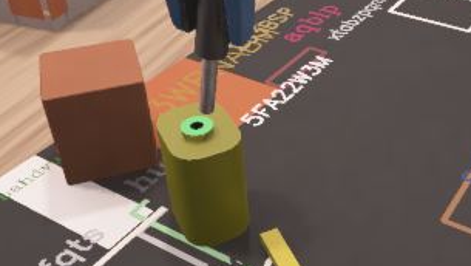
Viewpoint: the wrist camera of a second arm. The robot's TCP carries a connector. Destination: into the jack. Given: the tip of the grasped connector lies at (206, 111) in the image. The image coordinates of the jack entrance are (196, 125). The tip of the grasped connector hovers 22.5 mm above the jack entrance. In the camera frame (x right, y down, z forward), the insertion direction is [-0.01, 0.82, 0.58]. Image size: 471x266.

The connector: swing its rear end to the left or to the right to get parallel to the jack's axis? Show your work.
Tip at (206, 111)
30 mm back along its center line: (214, 8)
If it were straight, that would be at (192, 7)
The difference has a component of 21.8 px to the right
At about 4.29 px/mm, that's 21.8 / 4.29 = 5.1 mm
Its rear end leans asin(5.1 / 30) = 10° that way, so its tip points to the left
Final answer: Left
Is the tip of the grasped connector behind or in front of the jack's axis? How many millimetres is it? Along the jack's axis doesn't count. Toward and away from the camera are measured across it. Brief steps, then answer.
Tip at (206, 111), jack at (196, 125)
Gap along the axis ≈ 22.5 mm
Pushed straight in, it lands at (214, 176)
Its miss has a component of 53.0 px toward the viewer
Scale that way ≈ 2.04 px/mm
Offset = 53.0 / 2.04 = 26.0 mm
Final answer: In front, 26.0 mm
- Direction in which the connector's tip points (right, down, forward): [-0.18, 0.82, 0.55]
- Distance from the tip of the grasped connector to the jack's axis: 26.2 mm
